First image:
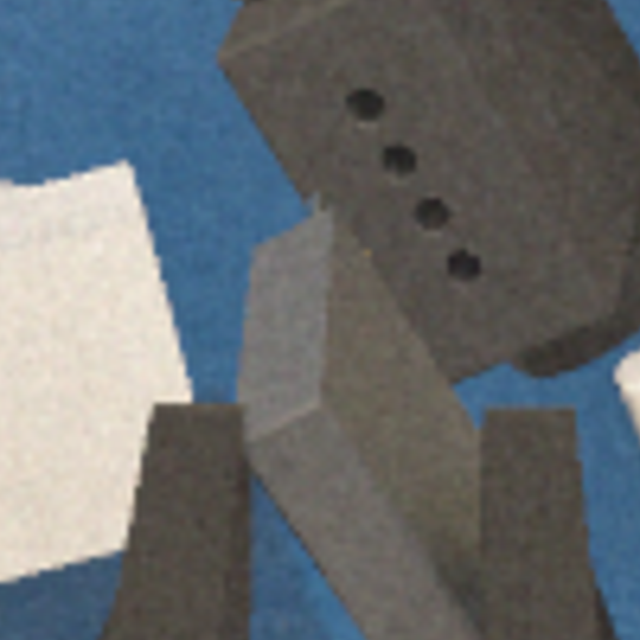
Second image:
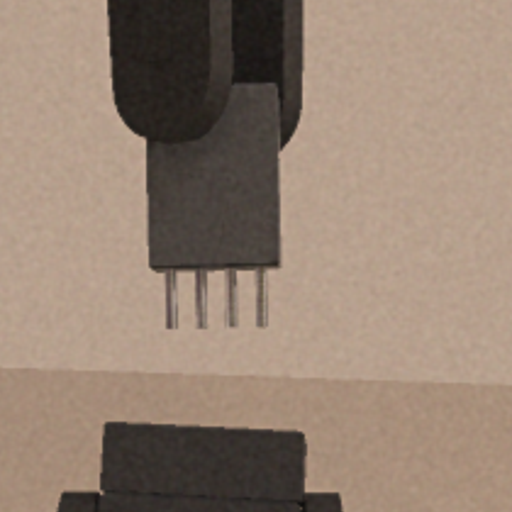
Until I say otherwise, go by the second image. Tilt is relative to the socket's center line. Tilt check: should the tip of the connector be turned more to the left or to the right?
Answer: left
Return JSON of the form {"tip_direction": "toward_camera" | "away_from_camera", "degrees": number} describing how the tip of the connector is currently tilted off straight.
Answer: {"tip_direction": "away_from_camera", "degrees": 6}
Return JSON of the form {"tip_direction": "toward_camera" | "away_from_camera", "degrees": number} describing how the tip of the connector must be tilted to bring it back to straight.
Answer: {"tip_direction": "toward_camera", "degrees": 6}
